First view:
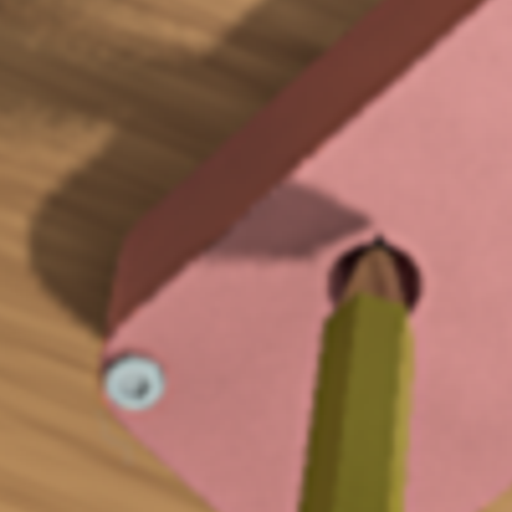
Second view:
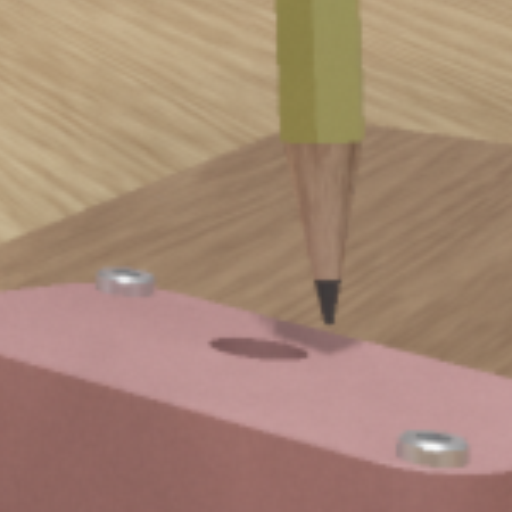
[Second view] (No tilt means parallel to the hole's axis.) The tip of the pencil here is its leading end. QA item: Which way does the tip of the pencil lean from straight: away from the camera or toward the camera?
The tip leans 3° toward the camera.
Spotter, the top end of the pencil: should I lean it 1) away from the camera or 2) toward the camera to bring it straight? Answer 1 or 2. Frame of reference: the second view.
2
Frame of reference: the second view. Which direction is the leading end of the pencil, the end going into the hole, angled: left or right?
right
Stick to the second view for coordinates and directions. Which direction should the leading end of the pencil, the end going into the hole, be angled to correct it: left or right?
left
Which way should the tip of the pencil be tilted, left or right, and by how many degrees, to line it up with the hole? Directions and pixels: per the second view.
Left, 7 degrees
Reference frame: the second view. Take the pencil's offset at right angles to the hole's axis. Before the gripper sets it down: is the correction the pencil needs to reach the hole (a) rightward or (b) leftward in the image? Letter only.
b
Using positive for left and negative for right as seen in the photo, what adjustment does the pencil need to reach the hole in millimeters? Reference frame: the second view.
+6.9 mm
